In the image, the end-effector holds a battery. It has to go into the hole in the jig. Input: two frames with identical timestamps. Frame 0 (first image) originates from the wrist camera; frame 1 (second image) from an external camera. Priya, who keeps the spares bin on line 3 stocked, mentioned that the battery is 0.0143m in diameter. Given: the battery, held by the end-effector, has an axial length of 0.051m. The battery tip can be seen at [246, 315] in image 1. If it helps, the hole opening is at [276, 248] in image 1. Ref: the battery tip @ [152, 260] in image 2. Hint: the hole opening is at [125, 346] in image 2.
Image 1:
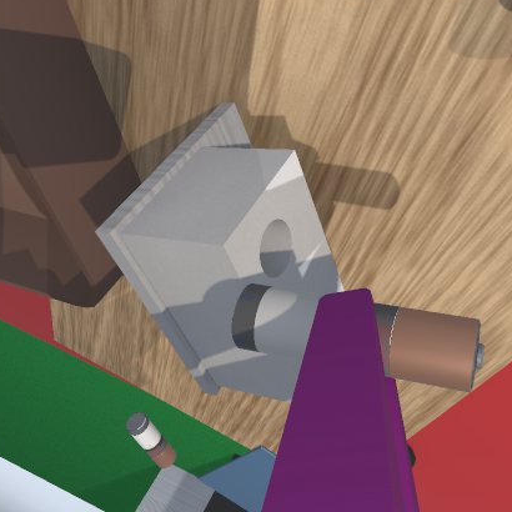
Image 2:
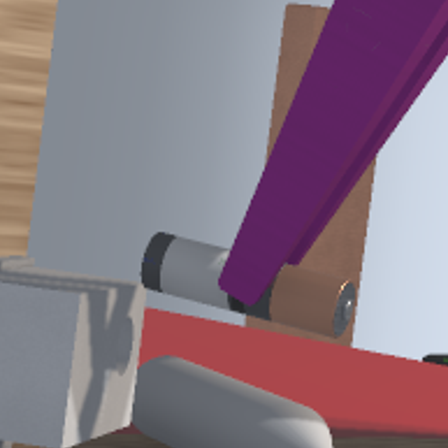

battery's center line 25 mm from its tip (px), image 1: [354, 334]
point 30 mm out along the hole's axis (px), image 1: [388, 260]
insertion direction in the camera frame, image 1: [-0.90, -0.07, 0.42]
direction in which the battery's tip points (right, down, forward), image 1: [-0.96, -0.11, 0.26]
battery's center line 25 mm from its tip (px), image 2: [247, 284]
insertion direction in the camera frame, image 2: [-0.95, -0.14, 0.28]
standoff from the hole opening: 4.0 mm
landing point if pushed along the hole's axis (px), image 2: [136, 257]
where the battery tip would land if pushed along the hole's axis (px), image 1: [231, 313]

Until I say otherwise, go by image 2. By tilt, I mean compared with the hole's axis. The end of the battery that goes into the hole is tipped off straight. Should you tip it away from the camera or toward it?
toward

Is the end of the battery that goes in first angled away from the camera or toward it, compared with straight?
away

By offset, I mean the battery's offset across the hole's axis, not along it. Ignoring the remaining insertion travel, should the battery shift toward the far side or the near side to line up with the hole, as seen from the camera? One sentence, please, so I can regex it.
It should shift toward the far side.

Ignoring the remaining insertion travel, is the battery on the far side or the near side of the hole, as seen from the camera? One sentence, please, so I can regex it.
It is on the near side.

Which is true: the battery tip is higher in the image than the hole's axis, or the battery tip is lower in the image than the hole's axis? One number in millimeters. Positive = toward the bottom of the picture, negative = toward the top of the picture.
-21.7

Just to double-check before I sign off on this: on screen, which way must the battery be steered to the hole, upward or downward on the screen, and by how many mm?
Downward, 21.7 mm

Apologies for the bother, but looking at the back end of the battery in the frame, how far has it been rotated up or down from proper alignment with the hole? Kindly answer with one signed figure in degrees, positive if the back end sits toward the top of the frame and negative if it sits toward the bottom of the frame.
-6°

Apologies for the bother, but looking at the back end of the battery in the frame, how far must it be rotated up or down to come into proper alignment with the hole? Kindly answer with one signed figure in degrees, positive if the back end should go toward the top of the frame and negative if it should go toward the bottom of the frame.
+6°

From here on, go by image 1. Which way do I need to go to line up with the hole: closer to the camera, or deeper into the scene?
Deeper into the scene.

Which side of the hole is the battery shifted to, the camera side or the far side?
The camera side, 14.4 mm.
